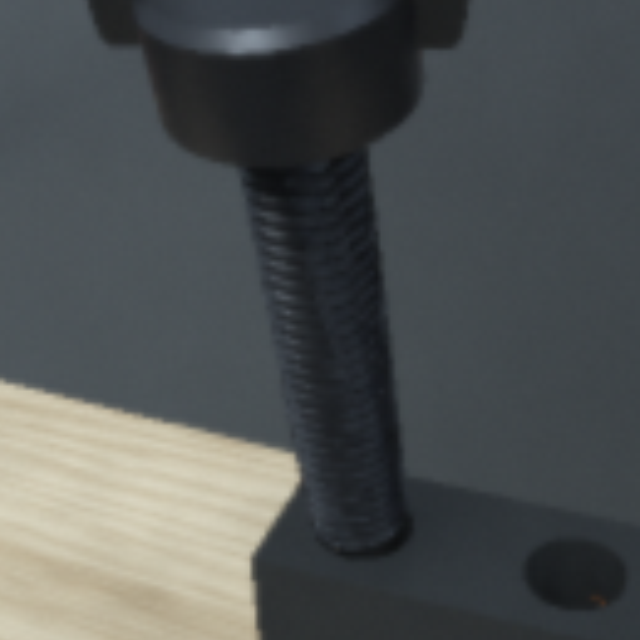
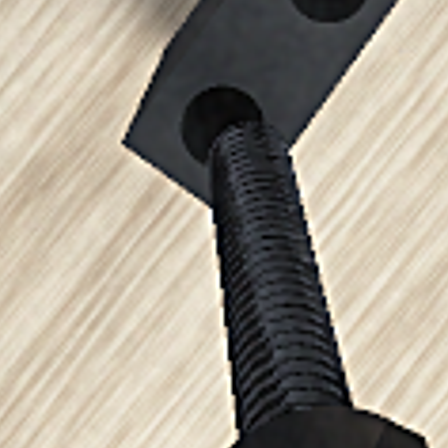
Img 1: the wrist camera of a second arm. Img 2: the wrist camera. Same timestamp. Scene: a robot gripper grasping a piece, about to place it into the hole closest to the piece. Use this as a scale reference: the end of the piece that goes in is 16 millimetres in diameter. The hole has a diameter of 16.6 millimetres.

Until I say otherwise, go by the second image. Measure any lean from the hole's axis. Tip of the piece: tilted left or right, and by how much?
Left by 11°
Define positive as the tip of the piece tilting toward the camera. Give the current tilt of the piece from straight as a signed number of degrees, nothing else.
5
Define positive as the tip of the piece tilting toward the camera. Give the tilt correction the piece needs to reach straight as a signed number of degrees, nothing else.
-5
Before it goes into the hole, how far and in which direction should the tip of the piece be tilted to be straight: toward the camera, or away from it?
5° away from the camera
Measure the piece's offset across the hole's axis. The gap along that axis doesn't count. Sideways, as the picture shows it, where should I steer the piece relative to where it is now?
Further left
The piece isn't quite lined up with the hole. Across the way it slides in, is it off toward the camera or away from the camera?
away
